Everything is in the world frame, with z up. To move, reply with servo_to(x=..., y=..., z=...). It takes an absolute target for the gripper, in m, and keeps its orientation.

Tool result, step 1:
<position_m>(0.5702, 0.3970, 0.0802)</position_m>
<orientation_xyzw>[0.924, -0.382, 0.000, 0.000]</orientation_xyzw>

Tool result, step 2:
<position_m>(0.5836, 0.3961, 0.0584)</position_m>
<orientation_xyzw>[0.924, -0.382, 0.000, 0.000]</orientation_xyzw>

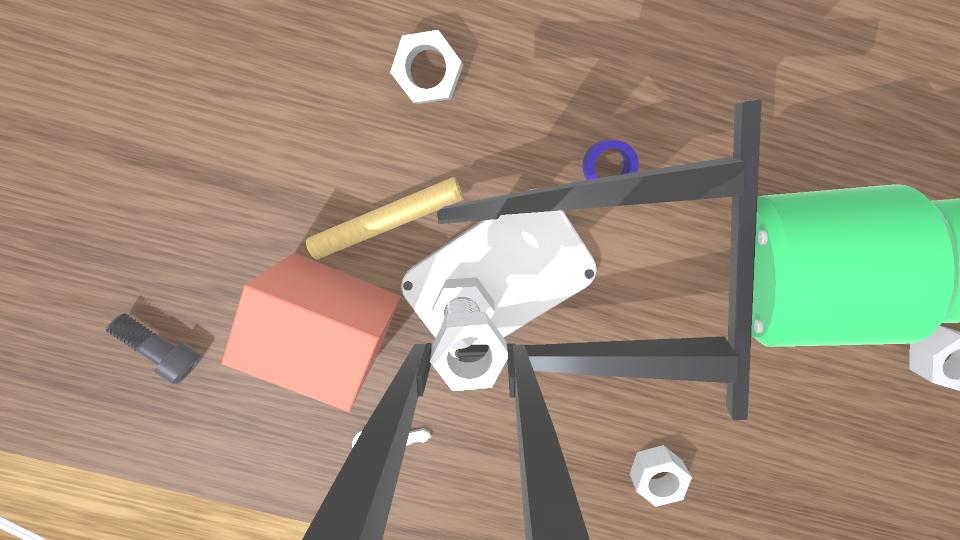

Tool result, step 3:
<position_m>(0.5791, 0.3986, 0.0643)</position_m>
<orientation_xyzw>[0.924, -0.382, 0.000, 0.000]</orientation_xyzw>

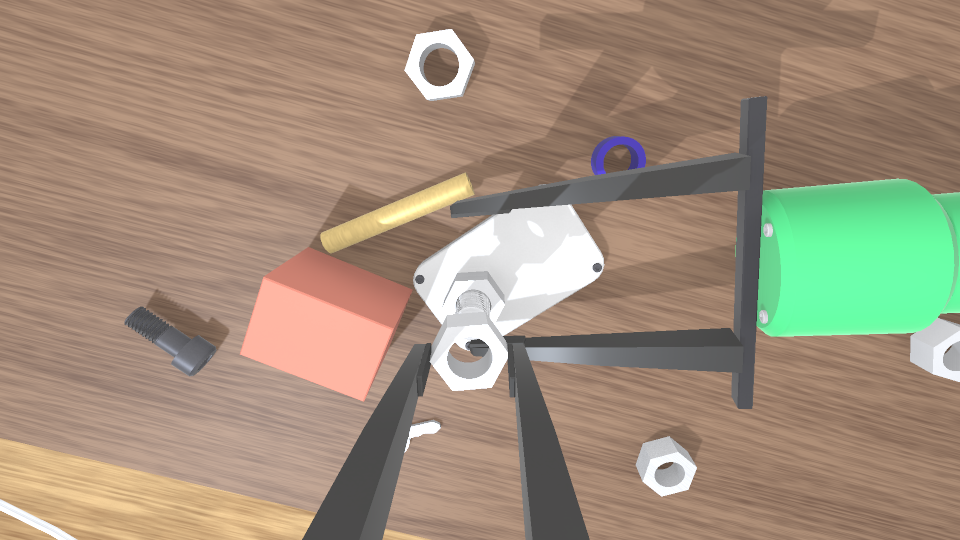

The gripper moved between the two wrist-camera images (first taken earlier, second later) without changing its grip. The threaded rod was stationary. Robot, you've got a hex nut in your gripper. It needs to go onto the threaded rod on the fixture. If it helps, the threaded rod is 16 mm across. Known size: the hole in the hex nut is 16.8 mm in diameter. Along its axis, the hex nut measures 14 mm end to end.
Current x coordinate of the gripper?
0.5791
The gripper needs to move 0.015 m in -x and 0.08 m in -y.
servo_to(x=0.5641, y=0.3186, z=0.0643)
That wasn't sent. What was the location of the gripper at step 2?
(0.5836, 0.3961, 0.0584)
